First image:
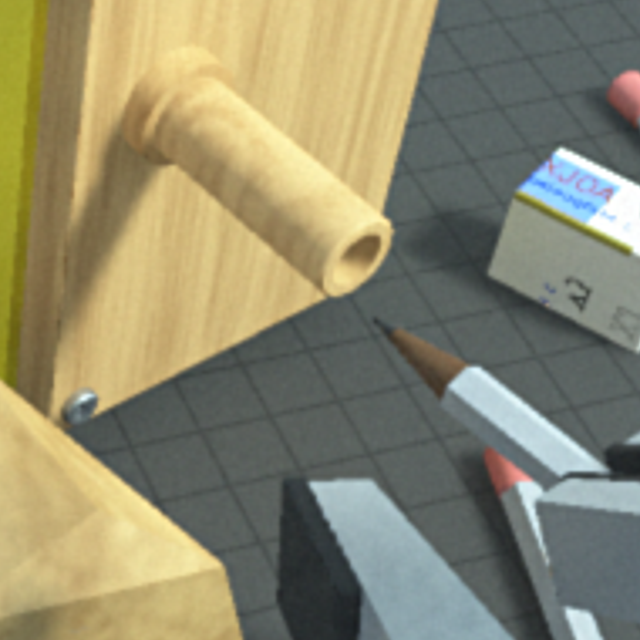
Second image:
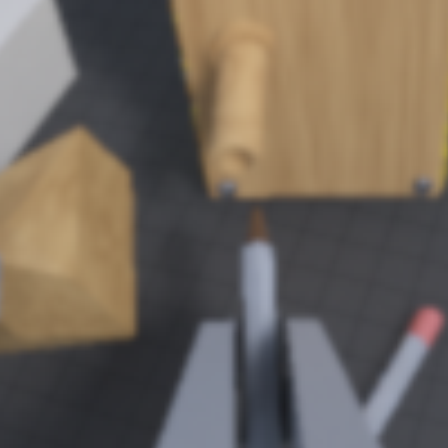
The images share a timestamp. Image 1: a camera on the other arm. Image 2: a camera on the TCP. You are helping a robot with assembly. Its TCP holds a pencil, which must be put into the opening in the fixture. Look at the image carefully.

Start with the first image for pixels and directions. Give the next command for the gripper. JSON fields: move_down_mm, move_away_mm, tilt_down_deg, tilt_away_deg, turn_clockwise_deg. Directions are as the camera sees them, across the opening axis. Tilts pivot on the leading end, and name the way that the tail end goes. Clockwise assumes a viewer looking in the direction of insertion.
{"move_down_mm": -4.3, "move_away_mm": -10.5, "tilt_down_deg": 2, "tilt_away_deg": -3, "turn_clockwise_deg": 0}

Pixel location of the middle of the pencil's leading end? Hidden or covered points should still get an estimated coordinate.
[374, 318]

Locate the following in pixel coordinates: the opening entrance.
[357, 259]

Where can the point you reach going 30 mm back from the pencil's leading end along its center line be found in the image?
[545, 455]

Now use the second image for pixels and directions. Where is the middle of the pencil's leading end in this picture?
[256, 197]

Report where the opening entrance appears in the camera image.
[236, 160]

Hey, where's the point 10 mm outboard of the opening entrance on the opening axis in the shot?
[233, 195]

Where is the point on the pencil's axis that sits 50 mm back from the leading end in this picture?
[262, 389]

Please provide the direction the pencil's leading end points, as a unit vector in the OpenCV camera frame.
[-0.01, -0.88, 0.48]

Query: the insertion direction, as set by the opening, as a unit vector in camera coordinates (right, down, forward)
[0.06, -0.87, 0.49]

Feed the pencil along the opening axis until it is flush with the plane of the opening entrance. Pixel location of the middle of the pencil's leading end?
[256, 190]

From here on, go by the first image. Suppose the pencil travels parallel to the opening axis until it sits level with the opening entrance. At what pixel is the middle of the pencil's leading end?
[362, 308]
